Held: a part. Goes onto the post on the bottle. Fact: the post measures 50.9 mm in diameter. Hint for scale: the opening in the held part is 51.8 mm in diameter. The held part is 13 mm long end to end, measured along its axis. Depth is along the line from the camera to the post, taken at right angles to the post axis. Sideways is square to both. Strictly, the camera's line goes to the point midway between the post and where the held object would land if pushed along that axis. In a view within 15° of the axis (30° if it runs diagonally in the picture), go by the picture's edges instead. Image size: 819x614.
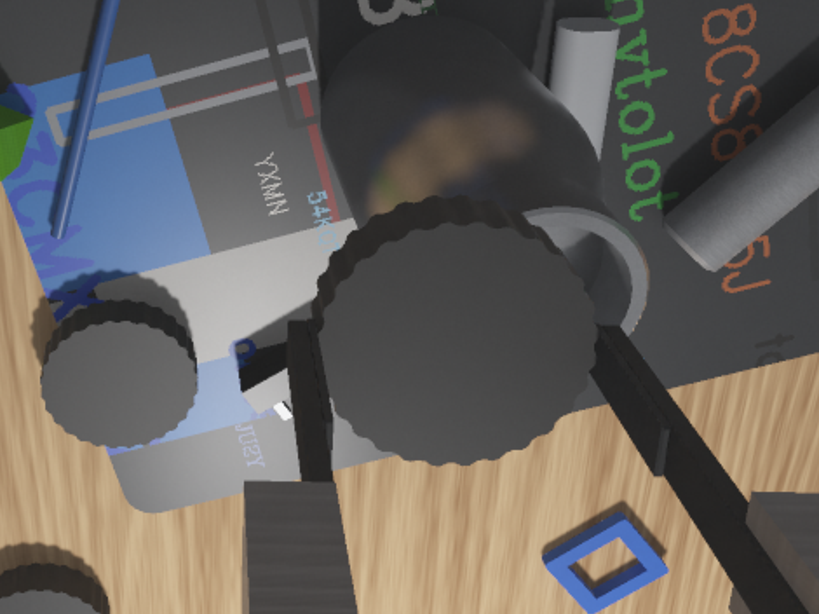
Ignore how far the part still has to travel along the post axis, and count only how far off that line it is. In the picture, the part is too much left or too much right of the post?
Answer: Too much left
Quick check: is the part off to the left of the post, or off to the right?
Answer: It's off to the left.
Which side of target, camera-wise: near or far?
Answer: Near.
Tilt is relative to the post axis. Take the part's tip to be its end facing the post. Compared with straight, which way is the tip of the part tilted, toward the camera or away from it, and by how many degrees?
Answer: Away from the camera, 6°
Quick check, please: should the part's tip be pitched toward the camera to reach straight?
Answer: Yes
